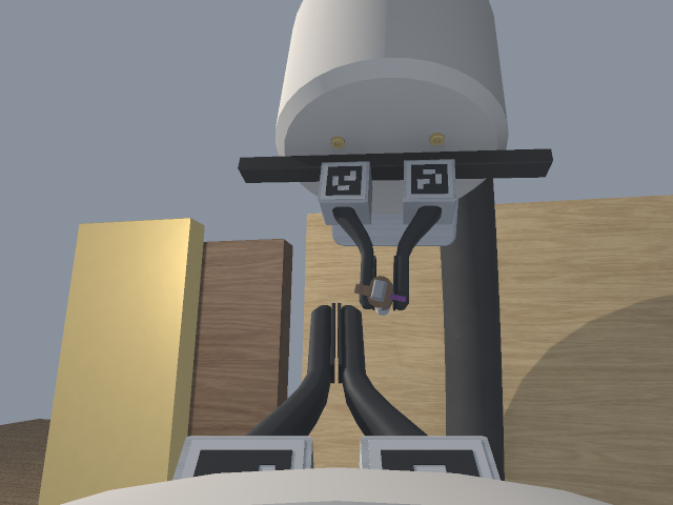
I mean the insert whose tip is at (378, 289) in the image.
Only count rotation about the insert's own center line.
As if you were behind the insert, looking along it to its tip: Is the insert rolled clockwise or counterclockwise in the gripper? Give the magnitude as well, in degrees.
counterclockwise, 11°
